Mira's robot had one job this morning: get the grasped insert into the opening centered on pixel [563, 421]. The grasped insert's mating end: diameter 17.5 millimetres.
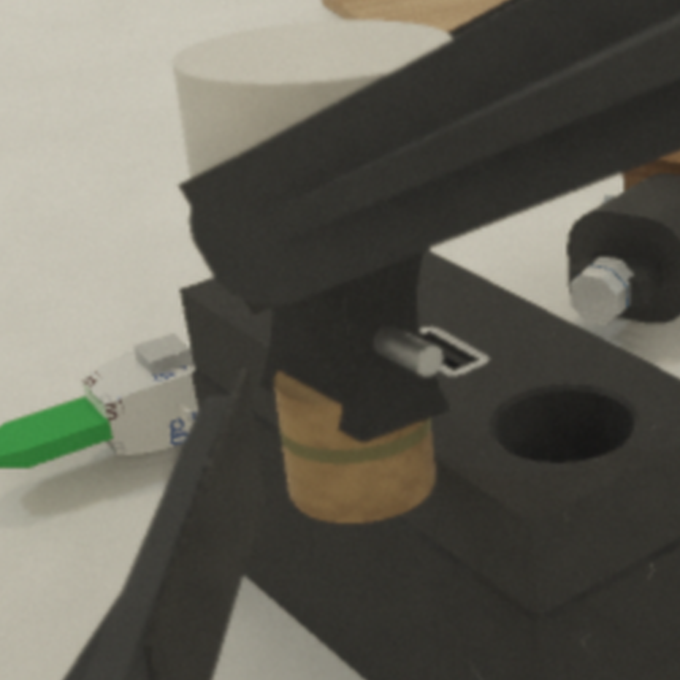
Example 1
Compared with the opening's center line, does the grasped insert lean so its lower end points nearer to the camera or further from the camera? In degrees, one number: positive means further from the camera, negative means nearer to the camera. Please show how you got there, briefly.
If it were straight, the grasped insert would be seen about 57° from end-on
It's seen about 62° from end-on
Its top leans 62 - 57 = 5° further from the camera, so its lower end points nearer to the camera
So: -5

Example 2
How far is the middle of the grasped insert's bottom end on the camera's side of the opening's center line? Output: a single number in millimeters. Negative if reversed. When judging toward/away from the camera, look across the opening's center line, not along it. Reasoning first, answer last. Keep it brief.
Lower end at (363, 488), opening at (563, 421)
Gap along the axis ≈ 1.4 mm
Pushed straight in, it lands at (364, 498)
Its miss has a component of 56.6 px nearer to the camera
Scale that way ≈ 4.28 px/mm
Offset = 56.6 / 4.28 = 13.2 mm
So: 13.2
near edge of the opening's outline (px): (571, 459)
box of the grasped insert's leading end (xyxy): [294, 457, 432, 522]
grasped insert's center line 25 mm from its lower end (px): (341, 294)
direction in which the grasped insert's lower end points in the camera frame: [0.04, 0.90, 0.43]
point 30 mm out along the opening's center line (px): (551, 207)
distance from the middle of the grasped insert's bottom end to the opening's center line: 28.8 mm
